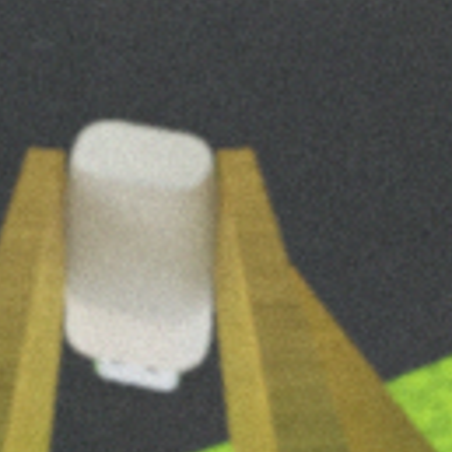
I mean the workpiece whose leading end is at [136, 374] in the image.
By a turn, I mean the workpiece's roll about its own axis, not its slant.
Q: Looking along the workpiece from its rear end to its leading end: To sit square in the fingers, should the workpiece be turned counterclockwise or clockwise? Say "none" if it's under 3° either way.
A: counterclockwise
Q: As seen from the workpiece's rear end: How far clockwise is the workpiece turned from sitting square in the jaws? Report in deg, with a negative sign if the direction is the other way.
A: 14
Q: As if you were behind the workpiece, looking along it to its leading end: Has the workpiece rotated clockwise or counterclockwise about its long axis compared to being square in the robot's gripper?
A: clockwise
